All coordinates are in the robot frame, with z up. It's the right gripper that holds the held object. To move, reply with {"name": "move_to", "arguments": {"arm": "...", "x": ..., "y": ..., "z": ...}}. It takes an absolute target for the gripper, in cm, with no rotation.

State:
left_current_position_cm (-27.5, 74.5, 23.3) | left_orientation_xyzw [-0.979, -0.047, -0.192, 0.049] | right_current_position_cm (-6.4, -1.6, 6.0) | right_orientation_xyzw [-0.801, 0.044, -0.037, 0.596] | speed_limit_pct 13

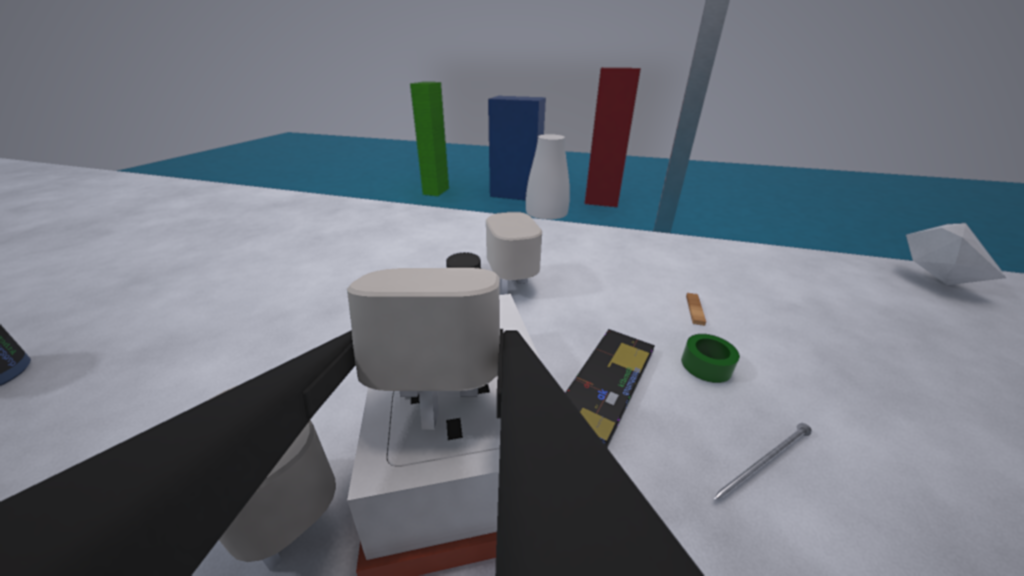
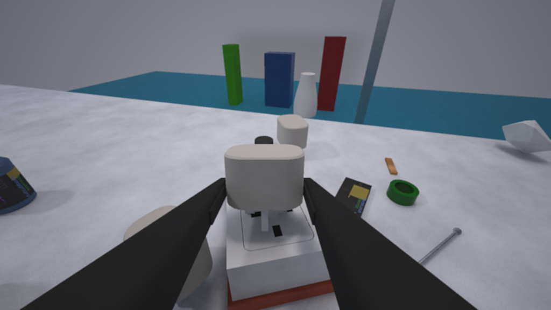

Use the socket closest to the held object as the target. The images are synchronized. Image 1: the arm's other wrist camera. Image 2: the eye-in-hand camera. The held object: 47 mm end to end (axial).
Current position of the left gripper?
(-27.5, 74.5, 23.3)
